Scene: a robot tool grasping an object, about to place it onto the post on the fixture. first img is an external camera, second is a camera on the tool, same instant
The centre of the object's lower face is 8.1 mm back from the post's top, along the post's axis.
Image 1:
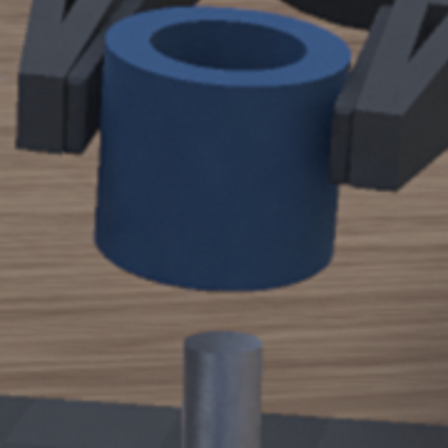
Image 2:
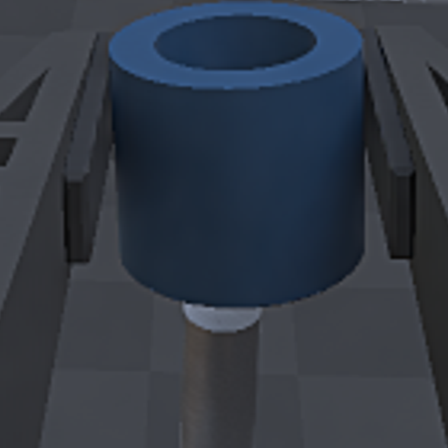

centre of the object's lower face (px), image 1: (213, 246)
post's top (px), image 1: (223, 342)
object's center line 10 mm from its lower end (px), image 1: (221, 140)
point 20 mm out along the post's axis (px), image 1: (228, 122)
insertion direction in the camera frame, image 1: [-0.03, 0.98, 0.19]
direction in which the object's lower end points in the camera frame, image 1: [-0.08, 0.95, 0.30]
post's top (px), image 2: (222, 307)
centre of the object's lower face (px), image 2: (242, 246)
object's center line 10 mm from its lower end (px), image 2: (238, 139)
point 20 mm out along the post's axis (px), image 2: (230, 111)
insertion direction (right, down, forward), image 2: [-0.04, 0.95, 0.32]
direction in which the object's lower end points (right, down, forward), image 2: [0.03, 0.98, 0.21]
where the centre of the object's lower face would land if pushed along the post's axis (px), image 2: (238, 324)
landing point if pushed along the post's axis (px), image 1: (211, 333)
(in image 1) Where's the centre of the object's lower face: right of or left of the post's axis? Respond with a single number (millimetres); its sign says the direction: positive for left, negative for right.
1.0
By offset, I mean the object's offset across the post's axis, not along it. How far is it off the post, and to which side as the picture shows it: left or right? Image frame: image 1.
1.0 mm to the left
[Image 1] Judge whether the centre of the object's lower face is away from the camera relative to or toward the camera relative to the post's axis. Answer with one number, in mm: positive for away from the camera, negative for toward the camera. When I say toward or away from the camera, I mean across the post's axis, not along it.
2.7
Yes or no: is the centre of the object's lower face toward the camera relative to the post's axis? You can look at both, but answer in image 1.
no
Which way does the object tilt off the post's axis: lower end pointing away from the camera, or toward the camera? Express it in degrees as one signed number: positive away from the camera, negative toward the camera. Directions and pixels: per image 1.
7
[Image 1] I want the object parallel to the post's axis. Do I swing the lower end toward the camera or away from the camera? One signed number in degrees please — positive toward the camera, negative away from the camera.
7
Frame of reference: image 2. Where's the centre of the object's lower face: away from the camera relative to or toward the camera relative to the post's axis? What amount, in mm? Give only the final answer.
toward, 2.4 mm
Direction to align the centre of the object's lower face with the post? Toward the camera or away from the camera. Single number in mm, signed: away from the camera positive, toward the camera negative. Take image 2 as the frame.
2.4
